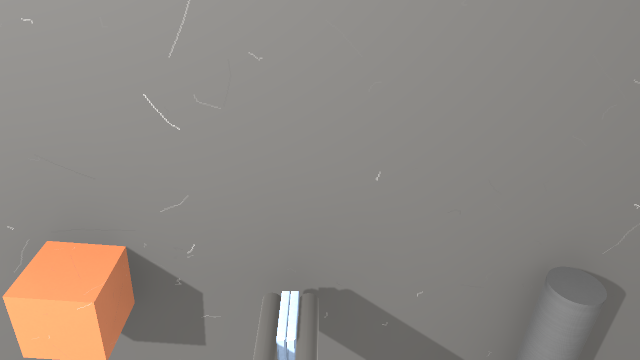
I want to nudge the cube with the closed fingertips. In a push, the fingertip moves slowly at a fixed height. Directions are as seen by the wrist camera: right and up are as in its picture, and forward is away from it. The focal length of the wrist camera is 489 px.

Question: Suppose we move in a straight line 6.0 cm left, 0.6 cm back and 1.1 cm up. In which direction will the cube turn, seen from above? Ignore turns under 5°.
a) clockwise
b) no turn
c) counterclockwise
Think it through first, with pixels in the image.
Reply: The push goes from (291, 309) to (83, 276).
In the image, it goes mostly left.
The center of mass is at (76, 300). Projected to the push's height, it's at (78, 296).
The push's line passes above the center of mass.
Pushing left, above the center of mass, turns it counterclockwise.
Answer: c

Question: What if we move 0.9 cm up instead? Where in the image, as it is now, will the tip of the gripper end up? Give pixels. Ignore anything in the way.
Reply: (291, 279)
